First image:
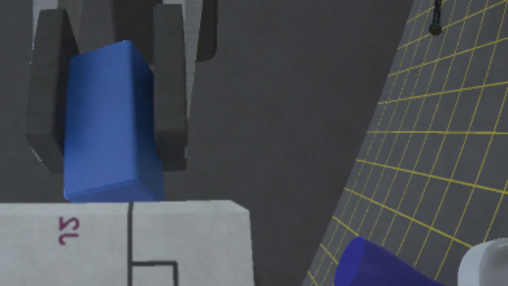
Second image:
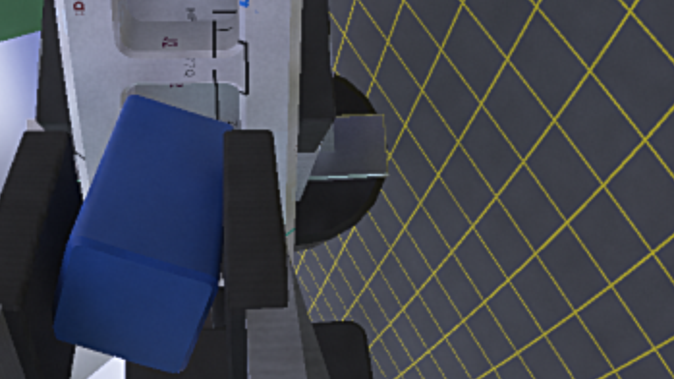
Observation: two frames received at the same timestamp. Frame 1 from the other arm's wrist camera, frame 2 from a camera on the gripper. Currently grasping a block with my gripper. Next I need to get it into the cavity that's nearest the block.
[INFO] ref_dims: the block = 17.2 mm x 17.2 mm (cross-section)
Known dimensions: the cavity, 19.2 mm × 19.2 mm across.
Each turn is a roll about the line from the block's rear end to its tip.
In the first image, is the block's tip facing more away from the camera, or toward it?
toward
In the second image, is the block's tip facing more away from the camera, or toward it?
away
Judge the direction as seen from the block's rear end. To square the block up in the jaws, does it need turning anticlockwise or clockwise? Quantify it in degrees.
anticlockwise, 19 degrees
